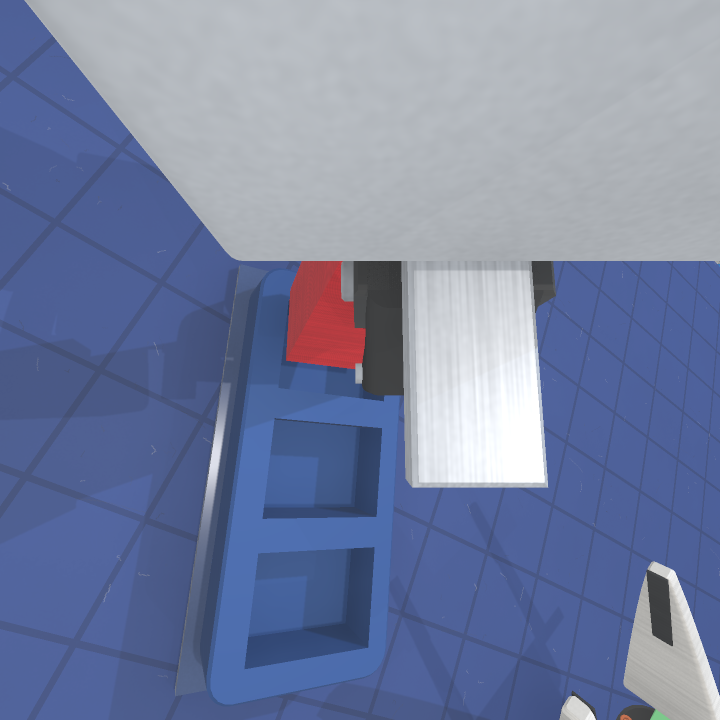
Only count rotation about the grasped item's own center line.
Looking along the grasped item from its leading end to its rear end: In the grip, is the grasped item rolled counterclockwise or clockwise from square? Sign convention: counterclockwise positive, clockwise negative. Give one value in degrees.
4.6

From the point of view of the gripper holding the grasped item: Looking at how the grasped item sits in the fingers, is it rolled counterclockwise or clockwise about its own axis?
clockwise
